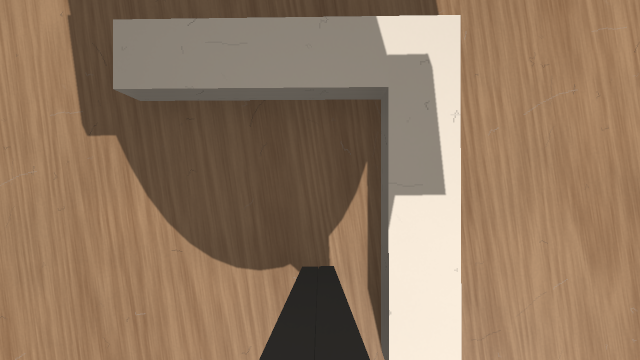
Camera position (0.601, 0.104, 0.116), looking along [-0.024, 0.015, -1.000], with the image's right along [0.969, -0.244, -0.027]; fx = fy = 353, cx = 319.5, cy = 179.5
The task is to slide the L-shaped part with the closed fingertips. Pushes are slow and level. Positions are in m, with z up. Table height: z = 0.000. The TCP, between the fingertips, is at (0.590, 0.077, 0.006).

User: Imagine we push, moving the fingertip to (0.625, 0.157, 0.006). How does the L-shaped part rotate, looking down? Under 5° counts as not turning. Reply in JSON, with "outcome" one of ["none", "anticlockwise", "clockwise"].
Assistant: {"outcome": "none"}
